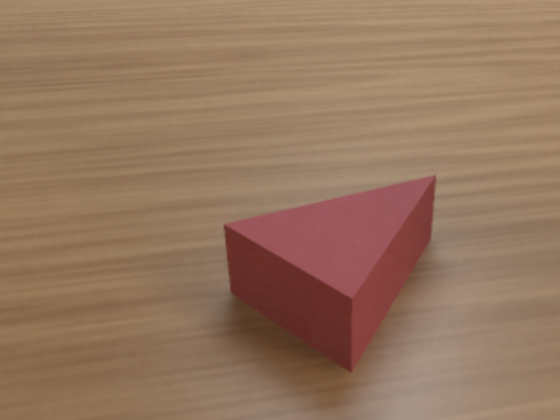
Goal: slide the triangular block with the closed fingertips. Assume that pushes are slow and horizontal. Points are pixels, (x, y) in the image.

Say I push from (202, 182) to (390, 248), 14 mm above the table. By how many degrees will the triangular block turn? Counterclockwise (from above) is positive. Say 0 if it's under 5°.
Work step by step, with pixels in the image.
In the image, it goes mostly right.
The center of mass is at (341, 262). Projected to the push's height, it's at (341, 250).
The push's line passes above the center of mass.
Pushing right, above the center of mass, turns it clockwise.
Answer: -32
